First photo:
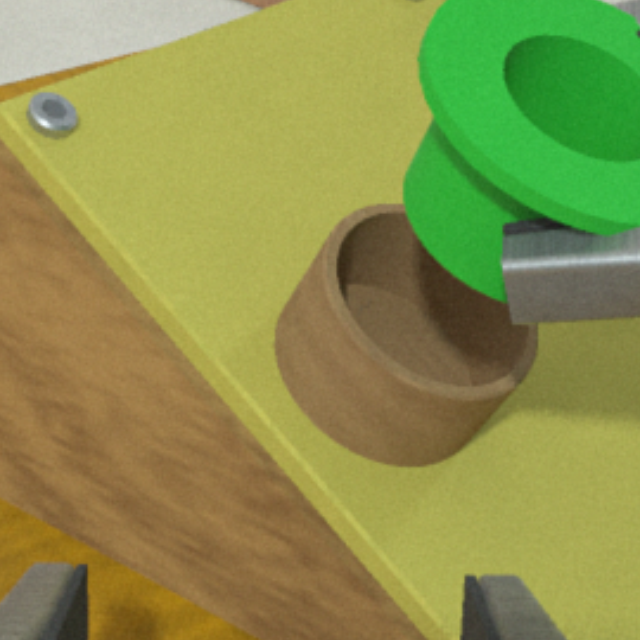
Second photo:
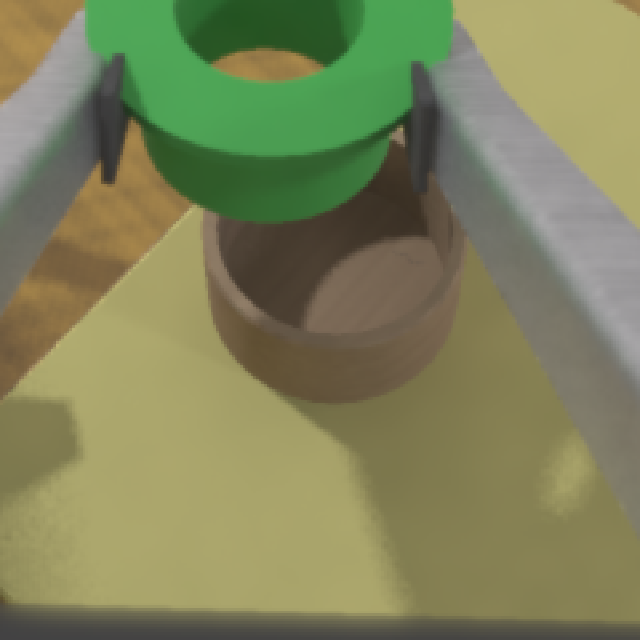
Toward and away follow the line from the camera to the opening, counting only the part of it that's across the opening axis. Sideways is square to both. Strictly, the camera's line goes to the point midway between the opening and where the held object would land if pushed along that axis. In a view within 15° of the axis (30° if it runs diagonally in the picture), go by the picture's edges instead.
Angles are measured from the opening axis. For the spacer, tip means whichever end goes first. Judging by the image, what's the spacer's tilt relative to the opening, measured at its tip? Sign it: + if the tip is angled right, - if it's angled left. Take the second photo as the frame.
-2°

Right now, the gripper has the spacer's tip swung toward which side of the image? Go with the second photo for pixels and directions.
Left

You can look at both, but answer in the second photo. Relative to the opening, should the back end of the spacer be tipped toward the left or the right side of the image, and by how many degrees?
Toward the left side, 2 degrees

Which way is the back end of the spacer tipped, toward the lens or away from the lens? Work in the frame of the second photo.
Away from the lens

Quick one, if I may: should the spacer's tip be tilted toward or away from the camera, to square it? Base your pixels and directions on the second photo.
Away

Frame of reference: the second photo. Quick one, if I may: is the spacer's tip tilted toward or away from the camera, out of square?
Toward

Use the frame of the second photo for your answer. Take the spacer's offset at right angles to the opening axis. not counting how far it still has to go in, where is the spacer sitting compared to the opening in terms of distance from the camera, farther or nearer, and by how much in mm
farther, 1 mm

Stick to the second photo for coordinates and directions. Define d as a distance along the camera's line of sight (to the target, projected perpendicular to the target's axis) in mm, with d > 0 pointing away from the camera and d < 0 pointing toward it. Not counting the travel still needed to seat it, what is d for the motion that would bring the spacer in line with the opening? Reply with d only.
-1

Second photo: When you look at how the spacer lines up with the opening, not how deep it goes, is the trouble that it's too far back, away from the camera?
Yes

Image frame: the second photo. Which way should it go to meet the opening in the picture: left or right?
Right
